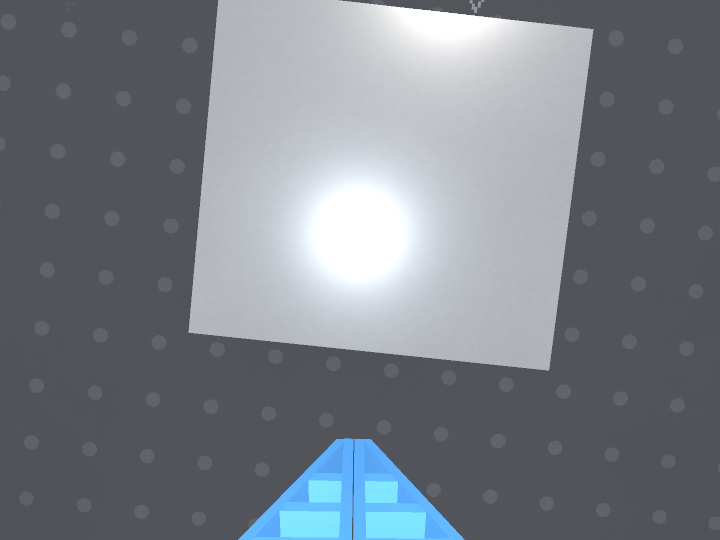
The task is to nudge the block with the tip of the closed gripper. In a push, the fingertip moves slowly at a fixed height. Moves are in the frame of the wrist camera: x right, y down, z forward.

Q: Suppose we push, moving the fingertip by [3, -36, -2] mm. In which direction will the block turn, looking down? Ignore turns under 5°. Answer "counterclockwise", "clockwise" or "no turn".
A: no turn
